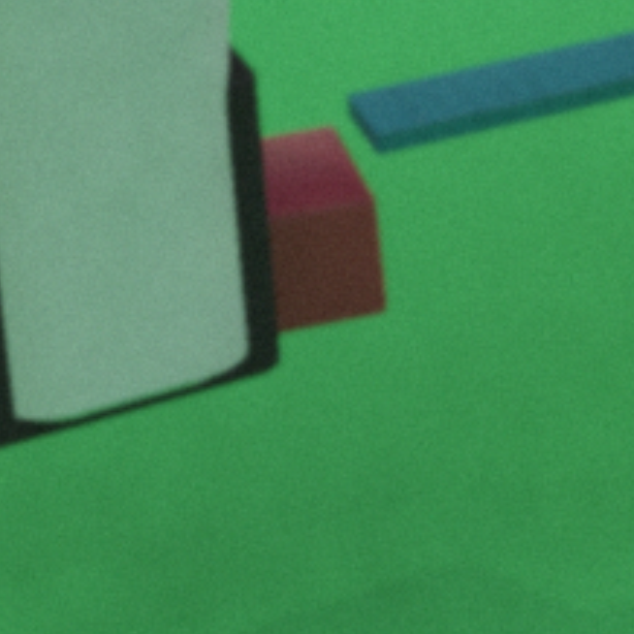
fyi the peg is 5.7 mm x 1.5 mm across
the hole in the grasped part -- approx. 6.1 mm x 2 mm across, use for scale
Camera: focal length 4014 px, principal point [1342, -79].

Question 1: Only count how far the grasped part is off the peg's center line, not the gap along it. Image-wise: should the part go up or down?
Up

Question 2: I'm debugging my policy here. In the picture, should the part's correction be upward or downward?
Upward

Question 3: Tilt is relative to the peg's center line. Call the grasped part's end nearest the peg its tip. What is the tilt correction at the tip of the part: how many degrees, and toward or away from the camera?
6° away from the camera

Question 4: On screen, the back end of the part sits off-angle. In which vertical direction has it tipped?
Up
